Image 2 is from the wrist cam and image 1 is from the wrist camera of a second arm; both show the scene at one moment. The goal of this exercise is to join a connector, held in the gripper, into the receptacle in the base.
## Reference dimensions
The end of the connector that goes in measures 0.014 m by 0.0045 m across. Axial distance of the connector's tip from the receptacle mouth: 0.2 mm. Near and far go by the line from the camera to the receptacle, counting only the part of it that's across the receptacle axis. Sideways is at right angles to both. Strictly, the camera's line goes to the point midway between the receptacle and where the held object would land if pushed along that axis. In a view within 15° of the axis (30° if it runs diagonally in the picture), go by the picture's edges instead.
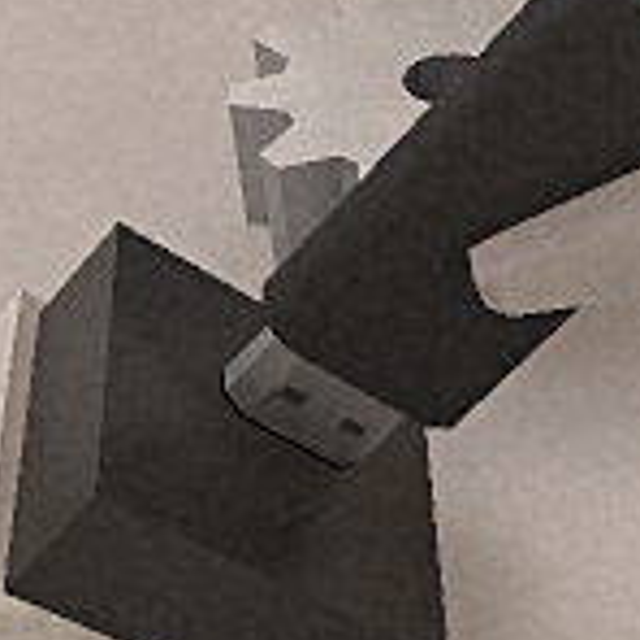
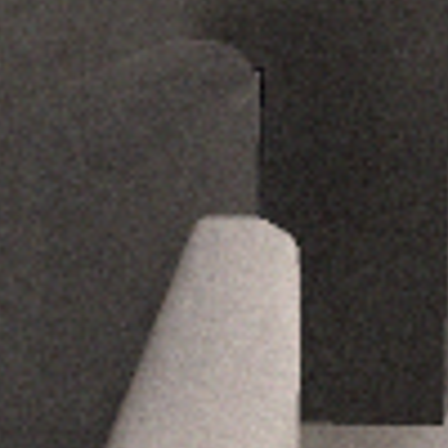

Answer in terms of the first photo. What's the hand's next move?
It's lined up and straight, so guide it straight in.
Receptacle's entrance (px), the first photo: (290, 425)
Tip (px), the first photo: (292, 425)
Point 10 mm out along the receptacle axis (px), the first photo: (363, 353)
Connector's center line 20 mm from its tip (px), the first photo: (441, 276)
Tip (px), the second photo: (223, 179)
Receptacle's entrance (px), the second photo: (223, 177)
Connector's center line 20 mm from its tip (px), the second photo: (141, 242)
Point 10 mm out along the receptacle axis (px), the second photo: (186, 206)
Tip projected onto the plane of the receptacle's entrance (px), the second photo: (223, 179)
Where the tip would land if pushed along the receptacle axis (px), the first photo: (291, 426)
